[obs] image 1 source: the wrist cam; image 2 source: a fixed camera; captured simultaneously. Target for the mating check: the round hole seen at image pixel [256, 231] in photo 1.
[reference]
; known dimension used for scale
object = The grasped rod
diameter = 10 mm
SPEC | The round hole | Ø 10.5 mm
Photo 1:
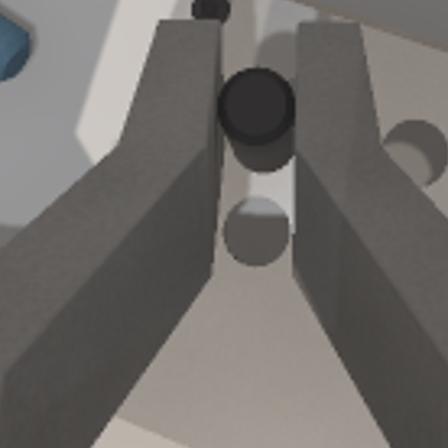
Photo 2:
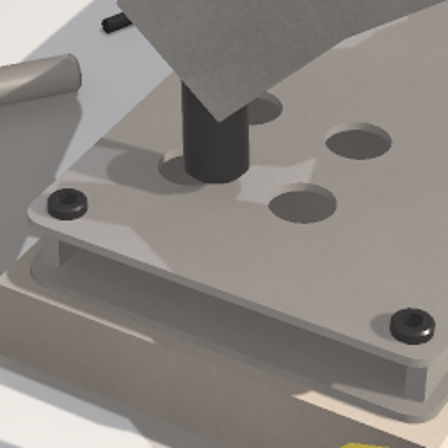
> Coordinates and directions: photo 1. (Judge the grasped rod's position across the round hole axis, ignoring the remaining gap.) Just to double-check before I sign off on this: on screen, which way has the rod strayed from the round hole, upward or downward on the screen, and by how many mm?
Upward, 13 mm
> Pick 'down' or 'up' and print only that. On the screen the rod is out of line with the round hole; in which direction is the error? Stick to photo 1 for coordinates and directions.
up
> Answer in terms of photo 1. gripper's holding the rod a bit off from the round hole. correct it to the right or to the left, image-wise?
to the left
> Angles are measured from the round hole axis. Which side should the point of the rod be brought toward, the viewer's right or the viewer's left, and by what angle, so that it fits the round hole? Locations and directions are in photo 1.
The viewer's right, 8°
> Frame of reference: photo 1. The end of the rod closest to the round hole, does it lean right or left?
It leans left.
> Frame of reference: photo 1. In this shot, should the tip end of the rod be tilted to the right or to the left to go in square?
It should be tilted to the right.
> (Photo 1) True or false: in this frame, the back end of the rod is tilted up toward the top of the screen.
True
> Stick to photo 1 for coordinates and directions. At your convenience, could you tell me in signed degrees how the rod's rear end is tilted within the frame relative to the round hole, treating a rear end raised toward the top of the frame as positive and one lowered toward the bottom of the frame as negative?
+3°
